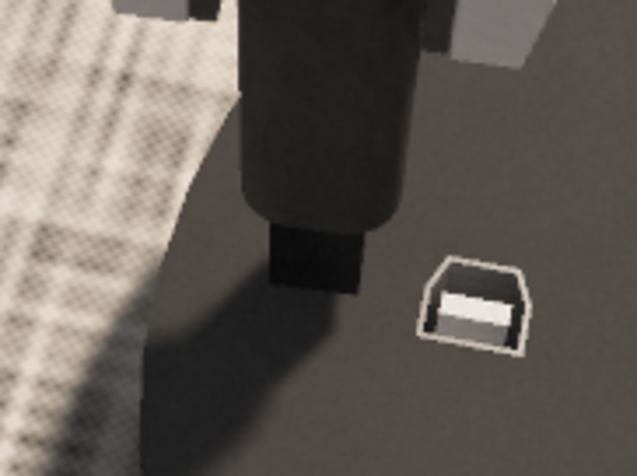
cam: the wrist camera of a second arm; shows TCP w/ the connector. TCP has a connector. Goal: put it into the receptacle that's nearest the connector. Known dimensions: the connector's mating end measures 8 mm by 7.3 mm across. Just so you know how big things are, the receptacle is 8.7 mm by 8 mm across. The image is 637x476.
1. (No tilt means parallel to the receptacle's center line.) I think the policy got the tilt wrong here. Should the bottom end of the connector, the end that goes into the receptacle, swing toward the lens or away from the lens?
toward
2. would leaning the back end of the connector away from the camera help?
yes
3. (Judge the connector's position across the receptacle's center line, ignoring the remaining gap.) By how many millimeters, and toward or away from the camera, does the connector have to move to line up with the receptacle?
1 mm toward the camera.
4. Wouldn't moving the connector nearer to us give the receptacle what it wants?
Yes
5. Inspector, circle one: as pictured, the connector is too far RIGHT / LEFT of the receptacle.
Left
